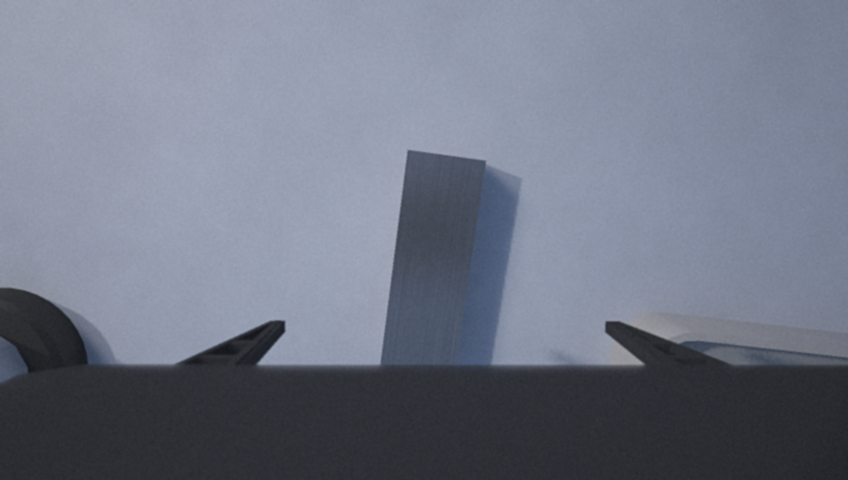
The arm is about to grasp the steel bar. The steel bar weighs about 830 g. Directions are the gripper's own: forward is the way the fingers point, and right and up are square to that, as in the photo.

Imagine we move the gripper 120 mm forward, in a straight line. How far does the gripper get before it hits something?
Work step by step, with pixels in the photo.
Path of the gripper's tip: (446, 326) to (433, 260)
Height above the table: 109 mm to -11 mm
After 110 mm, a finger hits the table at (525, 267).
Answer: About 110 mm
